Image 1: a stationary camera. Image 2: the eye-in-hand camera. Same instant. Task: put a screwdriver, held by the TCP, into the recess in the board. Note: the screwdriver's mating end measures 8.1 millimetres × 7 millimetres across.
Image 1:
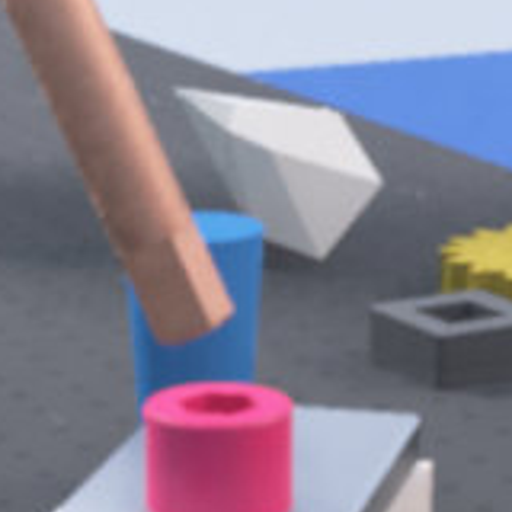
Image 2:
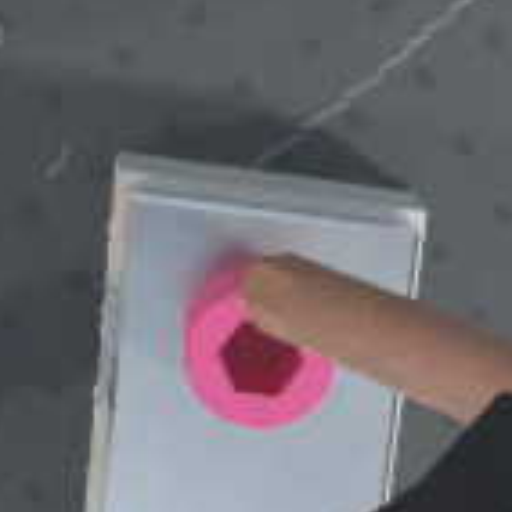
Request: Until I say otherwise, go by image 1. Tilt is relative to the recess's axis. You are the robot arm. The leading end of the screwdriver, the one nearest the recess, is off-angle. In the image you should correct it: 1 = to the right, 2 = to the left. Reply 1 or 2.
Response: 2
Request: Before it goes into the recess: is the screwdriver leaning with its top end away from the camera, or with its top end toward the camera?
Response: away
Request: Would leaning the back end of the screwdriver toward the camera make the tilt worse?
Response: No
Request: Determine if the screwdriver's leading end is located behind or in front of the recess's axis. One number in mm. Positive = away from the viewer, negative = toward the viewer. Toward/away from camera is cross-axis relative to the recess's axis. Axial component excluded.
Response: -9.2
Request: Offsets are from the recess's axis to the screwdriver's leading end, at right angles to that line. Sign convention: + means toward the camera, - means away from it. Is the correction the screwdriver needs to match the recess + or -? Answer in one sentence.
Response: The correction is -.
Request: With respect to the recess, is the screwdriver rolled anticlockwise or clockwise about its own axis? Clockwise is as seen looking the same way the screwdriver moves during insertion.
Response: Anticlockwise
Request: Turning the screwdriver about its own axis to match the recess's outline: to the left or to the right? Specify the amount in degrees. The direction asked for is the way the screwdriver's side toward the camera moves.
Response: Left, 12°
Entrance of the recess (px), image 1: (218, 403)
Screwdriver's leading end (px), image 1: (197, 330)
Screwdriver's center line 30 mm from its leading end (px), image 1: (69, 46)
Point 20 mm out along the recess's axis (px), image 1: (217, 211)
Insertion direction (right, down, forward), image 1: [0.02, 0.95, 0.31]
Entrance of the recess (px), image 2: (260, 358)
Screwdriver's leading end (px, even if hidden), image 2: (273, 290)
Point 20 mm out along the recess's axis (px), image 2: (272, 411)
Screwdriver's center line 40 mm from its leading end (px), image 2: (497, 383)
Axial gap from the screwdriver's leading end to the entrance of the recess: 10.2 mm
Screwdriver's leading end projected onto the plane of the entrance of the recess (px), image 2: (266, 268)
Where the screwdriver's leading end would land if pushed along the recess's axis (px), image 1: (198, 430)
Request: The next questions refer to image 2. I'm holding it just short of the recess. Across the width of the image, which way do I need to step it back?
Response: To the left.
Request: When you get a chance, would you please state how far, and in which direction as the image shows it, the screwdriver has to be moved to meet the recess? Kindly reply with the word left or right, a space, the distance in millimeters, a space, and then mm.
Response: left 1.4 mm
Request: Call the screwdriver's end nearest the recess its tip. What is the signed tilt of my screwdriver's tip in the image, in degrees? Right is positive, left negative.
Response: -24°
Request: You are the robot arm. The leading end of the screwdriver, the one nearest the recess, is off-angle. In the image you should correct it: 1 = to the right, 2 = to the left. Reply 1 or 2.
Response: 1
